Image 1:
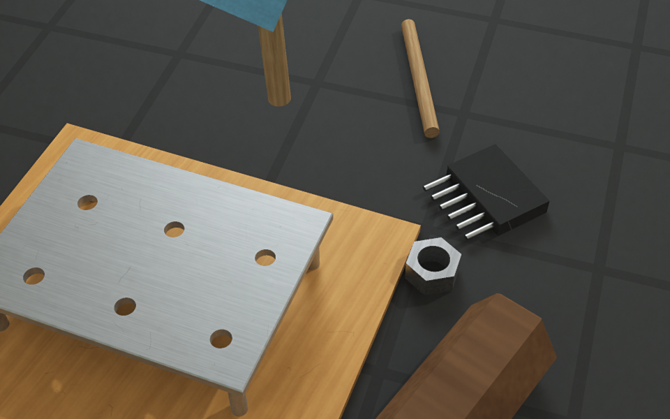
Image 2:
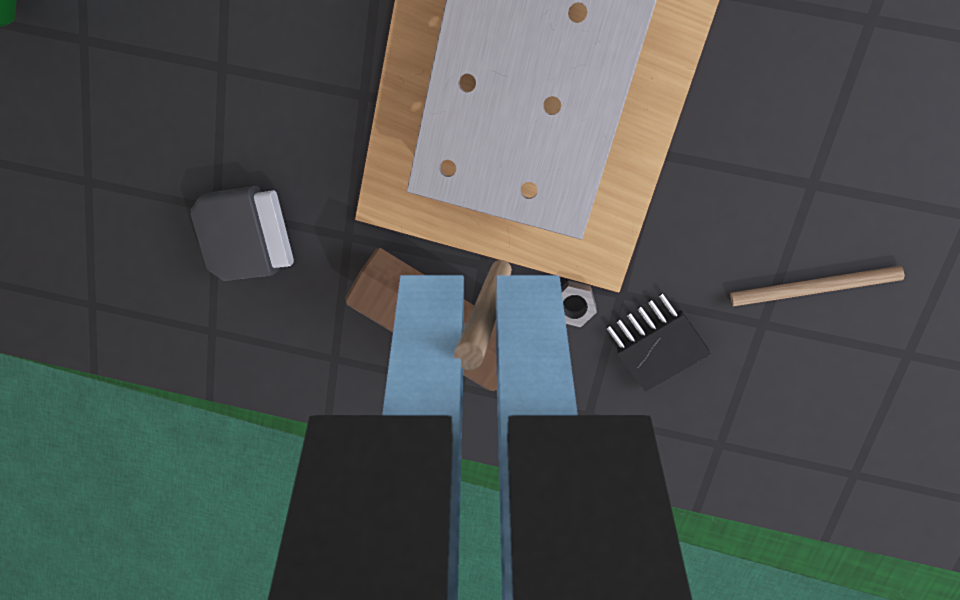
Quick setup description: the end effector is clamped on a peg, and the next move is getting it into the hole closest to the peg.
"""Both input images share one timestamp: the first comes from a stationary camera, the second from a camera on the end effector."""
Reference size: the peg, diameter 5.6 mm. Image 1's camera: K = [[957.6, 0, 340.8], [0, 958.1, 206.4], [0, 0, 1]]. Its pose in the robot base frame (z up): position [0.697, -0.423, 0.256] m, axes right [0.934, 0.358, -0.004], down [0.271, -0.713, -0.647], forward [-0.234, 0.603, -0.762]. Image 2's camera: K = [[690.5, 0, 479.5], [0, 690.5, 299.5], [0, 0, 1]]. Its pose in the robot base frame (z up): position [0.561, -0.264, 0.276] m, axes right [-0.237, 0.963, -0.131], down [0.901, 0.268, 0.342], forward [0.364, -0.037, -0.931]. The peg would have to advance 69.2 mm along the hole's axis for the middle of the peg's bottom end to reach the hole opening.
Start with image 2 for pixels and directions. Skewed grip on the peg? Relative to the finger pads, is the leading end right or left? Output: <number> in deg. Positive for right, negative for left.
7

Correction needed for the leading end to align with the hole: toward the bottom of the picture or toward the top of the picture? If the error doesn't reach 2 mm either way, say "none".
Up

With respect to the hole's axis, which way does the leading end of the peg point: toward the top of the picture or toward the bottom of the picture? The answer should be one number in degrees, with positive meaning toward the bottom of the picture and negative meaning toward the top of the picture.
2
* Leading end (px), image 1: (279, 98)
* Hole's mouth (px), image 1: (265, 257)
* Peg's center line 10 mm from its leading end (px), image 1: (275, 67)
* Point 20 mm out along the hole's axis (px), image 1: (260, 215)
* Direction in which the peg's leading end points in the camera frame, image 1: [0.04, 0.65, 0.76]
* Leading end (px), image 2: (501, 269)
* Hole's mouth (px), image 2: (528, 190)
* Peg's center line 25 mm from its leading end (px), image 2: (490, 296)
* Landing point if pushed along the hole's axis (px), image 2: (520, 213)
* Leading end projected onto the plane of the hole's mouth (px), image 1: (291, 268)
